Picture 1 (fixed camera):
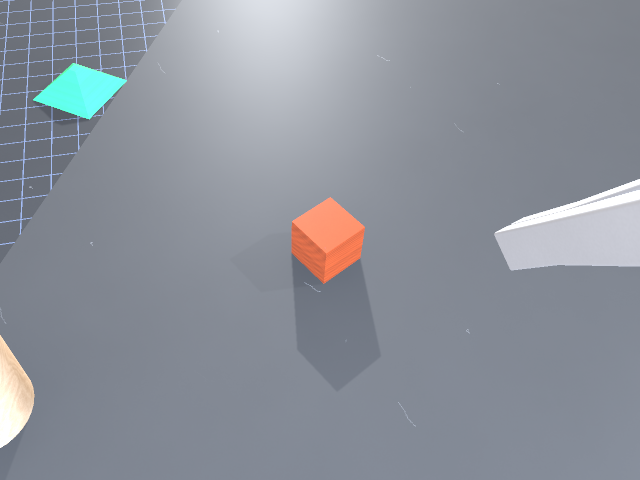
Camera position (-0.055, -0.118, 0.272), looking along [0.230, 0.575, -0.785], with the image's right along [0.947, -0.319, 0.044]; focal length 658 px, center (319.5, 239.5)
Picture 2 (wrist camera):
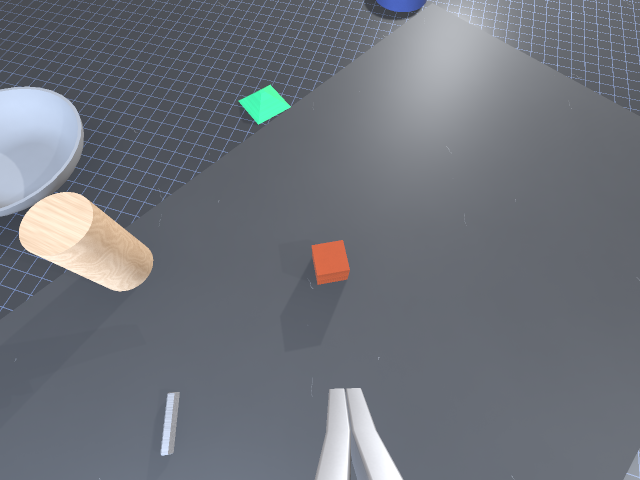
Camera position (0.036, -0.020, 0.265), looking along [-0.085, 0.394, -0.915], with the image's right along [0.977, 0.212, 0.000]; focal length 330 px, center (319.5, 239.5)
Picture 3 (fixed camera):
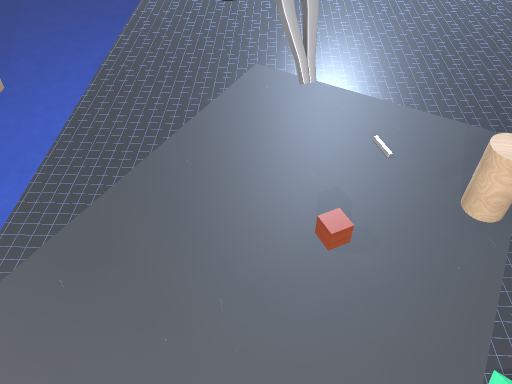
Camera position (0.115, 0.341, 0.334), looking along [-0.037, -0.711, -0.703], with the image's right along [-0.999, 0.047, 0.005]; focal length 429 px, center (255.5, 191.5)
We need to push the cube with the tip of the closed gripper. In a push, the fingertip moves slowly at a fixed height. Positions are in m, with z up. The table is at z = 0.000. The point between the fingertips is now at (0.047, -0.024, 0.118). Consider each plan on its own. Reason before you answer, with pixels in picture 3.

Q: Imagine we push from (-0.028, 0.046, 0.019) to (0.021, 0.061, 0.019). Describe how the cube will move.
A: Center of mass: (333, 229)
Path: (381, 204) to (336, 217)
Looking along the push, its line passes 0.008 m right of the center of mass.
Pushing on the right turns it counterclockwise.
Answer: It slides, and turns counterclockwise by about 20° (seen from above).

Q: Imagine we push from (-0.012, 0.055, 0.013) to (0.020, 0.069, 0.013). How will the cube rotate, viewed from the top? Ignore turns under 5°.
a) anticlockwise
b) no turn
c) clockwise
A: Center of mass: (333, 229)
Path: (367, 216) to (338, 227)
The line of the push goes through the center of mass.
That leaves almost no lever to turn it.
Answer: b
